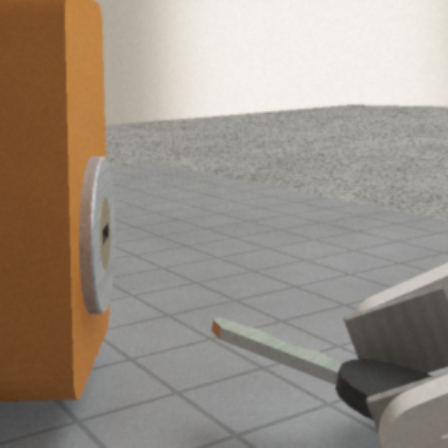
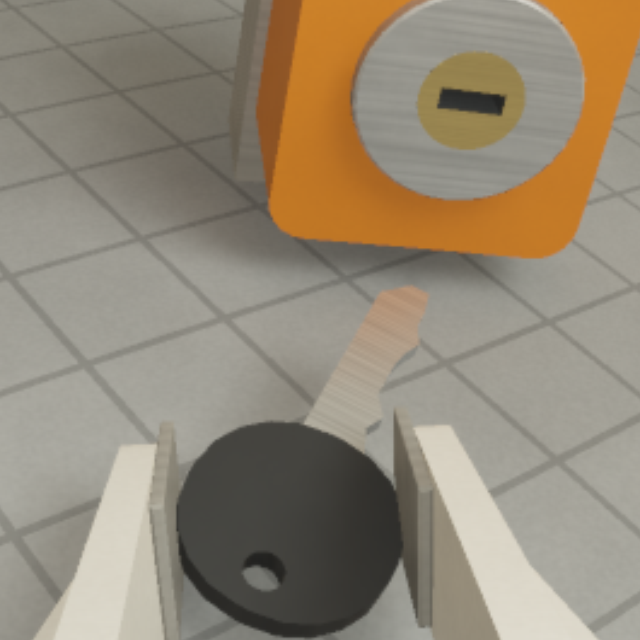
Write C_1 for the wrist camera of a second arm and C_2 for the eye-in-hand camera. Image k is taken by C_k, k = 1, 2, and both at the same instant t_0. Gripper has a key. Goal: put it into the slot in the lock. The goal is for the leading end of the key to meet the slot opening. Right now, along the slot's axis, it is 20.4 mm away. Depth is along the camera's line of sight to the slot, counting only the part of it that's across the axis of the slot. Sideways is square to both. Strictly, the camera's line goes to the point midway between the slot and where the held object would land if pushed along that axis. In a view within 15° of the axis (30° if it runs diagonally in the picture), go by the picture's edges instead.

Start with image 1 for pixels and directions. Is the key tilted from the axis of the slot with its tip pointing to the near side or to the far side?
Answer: Far side
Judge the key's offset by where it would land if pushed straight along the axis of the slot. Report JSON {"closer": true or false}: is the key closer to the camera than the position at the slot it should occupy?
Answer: {"closer": true}
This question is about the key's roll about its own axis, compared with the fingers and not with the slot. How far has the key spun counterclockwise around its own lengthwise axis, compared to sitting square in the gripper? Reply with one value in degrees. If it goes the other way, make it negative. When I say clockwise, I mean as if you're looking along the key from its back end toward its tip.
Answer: -14
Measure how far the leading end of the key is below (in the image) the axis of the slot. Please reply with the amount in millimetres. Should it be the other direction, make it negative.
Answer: +16.4
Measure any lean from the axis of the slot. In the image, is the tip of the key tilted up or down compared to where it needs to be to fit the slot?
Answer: up
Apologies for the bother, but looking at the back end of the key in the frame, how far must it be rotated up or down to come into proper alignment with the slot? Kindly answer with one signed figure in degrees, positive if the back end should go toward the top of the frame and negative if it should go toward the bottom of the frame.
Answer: +18°
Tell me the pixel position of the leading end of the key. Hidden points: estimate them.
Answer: (215, 324)
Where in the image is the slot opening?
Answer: (105, 233)
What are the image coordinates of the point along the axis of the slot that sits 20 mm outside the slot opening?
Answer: (210, 230)
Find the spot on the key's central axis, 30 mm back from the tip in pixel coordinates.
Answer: (378, 386)
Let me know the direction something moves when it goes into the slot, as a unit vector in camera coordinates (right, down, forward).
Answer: [-1.00, 0.03, 0.02]
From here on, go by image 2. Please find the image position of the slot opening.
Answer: (471, 101)
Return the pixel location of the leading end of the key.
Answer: (417, 295)
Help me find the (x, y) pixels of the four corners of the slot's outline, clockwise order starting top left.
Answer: (441, 87), (506, 95), (501, 115), (436, 107)
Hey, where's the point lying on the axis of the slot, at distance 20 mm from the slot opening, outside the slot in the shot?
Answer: (511, 186)
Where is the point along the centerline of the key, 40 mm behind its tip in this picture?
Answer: (265, 570)
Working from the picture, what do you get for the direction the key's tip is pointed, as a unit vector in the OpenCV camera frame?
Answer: [0.42, -0.70, 0.58]
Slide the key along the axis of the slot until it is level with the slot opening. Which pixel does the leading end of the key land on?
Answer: (389, 200)
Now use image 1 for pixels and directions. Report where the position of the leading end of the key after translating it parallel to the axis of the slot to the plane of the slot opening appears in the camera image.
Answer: (101, 326)
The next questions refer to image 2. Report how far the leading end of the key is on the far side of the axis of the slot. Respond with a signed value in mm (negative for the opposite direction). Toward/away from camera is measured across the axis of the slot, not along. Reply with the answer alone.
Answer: +9.3
